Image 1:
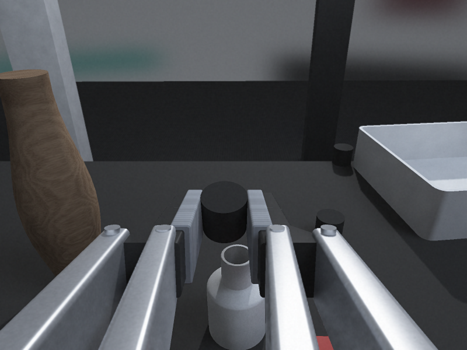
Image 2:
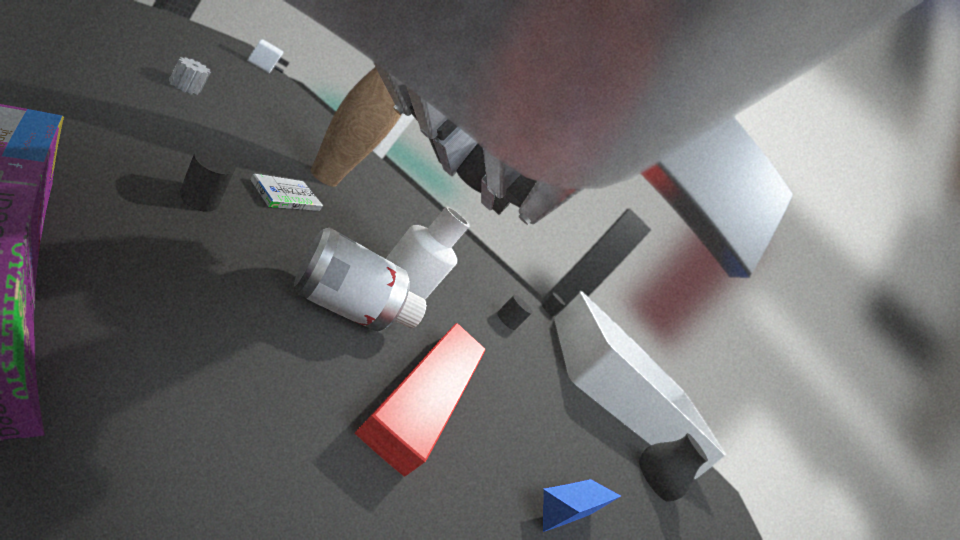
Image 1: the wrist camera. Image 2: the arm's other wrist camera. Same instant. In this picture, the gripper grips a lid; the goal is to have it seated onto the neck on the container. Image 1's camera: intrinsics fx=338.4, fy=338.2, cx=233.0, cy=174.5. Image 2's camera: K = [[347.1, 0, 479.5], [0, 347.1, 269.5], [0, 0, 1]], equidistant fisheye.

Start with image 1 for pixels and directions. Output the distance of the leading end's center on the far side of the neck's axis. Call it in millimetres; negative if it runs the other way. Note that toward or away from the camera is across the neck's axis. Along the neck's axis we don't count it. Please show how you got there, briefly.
Image 1: leading end at (224, 226), neck at (237, 254)
Image 2: leading end at (472, 181), neck at (458, 216)
Let g be the gap along the axis, d the offset away from image 1's camera, and s the offset to the right in image 1
s ≈ -5.6 mm
In image 1 it looks 12.1 mm out along the axis: 0.75 g + 0.66 d + 0.01 s = 12.1
In image 2 it looks 17.4 mm out along the axis: 0.98 g + 0.18 d - 0.03 s = 17.4
Solving: g = 17.9 mm, d = -2.0 mm
So: -2.0

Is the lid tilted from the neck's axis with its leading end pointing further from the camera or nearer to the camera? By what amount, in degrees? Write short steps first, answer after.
If it were straight, the lid would be seen about 54° from end-on
It's seen about 42° from end-on
Its tail end leans 54 - 42 = 12° nearer to the camera, so its leading end points further from the camera
So: Further, 12 degrees

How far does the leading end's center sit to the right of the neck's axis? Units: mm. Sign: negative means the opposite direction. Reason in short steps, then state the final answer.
Leading end at (224, 226), neck at (237, 254)
Gap along the axis ≈ 18.0 mm
Pushed straight on, it lands at (225, 258)
Its miss has a component of 12.0 px to the left
Scale that way ≈ 2.14 px/mm
Offset = 12.0 / 2.14 = 5.6 mm
So: -5.6
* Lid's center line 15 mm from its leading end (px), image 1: (224, 201)
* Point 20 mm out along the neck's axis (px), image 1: (237, 219)
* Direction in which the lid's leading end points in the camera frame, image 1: [0.00, 0.78, 0.63]
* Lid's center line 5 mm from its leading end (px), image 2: (478, 174)
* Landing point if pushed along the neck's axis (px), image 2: (448, 209)

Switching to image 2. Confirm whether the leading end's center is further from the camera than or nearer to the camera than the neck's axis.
Nearer

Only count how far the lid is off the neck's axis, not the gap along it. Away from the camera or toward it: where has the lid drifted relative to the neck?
Toward it
